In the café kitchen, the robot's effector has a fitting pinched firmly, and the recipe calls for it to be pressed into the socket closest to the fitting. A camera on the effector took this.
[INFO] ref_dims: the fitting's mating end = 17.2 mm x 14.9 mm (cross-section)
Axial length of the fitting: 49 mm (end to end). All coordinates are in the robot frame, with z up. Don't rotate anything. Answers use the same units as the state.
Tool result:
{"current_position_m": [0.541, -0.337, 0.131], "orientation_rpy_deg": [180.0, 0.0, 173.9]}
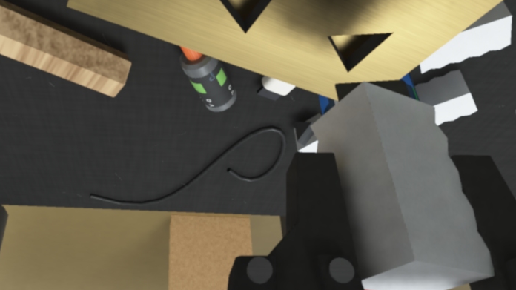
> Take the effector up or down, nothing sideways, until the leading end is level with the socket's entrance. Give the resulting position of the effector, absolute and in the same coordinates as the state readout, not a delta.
[0.541, -0.337, 0.113]
